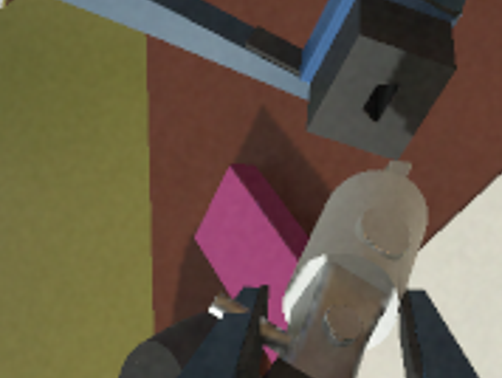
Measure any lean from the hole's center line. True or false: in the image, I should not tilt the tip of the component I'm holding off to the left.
False
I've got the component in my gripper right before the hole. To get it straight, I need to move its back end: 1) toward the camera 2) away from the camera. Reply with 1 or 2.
2
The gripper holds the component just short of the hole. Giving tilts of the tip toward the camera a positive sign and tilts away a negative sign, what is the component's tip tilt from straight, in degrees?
-8°
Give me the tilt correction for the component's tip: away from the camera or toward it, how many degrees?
Toward the camera, 8°
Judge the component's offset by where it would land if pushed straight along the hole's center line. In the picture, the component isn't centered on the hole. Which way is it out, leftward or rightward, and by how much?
Rightward, 2.0 mm
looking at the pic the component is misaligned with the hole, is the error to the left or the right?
to the right
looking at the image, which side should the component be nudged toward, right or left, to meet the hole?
left
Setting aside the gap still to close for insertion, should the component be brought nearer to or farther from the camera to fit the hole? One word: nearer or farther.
nearer
